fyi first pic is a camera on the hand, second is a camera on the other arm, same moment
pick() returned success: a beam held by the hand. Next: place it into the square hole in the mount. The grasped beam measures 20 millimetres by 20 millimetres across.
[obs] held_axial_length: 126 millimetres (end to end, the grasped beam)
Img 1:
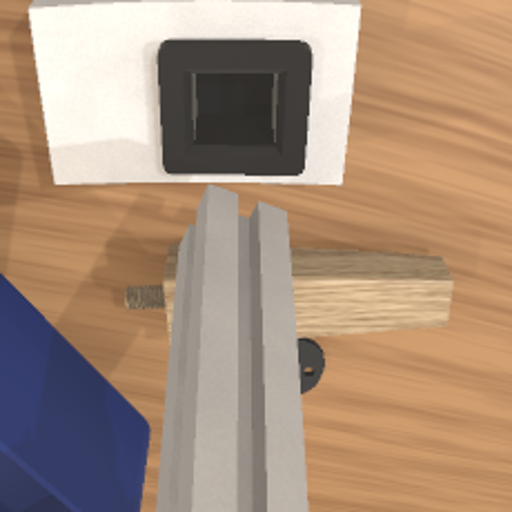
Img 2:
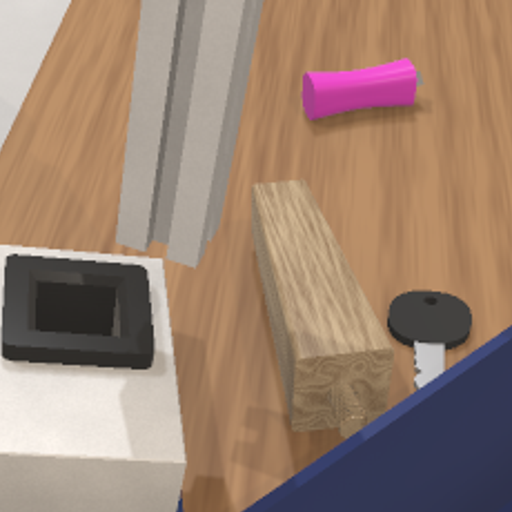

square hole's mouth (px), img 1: [234, 113]
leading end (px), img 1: [231, 228]
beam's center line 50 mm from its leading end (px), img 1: [230, 380]
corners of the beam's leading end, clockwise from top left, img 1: [208, 183], [286, 211], [253, 269], [179, 245]
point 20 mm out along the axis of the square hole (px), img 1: [234, 153]
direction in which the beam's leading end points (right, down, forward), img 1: [0.02, -0.78, 0.63]
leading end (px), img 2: [168, 234]
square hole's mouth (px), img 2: [78, 302]
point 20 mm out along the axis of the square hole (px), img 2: [84, 234]
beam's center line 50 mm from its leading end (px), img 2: [201, 21]
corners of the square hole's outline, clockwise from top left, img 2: [36, 274], [118, 281], [121, 331], [35, 325]
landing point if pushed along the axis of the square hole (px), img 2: [157, 309]
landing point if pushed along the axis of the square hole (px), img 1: [232, 179]

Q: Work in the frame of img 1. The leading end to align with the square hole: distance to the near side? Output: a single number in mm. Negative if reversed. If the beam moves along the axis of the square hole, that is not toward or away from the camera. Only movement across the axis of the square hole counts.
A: +20.1

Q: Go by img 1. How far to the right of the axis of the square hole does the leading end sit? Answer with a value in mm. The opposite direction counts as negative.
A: -0.4

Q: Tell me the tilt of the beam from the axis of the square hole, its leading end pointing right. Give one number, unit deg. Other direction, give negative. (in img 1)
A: 0

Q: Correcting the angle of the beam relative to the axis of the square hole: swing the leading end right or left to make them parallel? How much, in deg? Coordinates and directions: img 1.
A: 0°

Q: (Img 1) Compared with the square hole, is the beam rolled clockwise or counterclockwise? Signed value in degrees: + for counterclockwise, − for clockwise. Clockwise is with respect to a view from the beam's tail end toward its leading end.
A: -22
